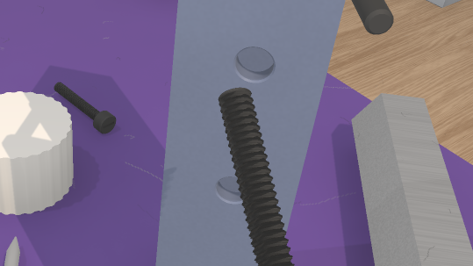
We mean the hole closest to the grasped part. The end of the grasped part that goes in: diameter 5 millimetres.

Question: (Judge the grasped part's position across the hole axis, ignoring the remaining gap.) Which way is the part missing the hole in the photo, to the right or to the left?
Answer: It's missing it to the left.

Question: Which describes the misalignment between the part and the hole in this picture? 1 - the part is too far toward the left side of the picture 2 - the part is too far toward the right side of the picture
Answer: 1

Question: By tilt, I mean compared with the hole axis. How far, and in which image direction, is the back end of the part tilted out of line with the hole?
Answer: 25° to the right

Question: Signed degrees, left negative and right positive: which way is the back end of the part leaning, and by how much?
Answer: +25°

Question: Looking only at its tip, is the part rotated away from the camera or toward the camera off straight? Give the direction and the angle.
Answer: Toward the camera, 28°

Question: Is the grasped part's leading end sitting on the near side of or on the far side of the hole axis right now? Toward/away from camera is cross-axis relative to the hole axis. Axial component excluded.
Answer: near side

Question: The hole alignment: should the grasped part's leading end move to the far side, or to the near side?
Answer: far side
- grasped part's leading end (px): (234, 95)
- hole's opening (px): (254, 65)
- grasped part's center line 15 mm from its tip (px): (257, 193)
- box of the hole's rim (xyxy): [235, 48, 273, 81]
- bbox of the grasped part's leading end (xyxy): [217, 86, 250, 102]
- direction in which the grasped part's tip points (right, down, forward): [-0.18, -0.90, 0.40]
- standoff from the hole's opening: 13 mm
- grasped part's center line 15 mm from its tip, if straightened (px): (217, 160)
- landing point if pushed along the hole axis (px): (246, 49)
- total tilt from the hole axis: 36°
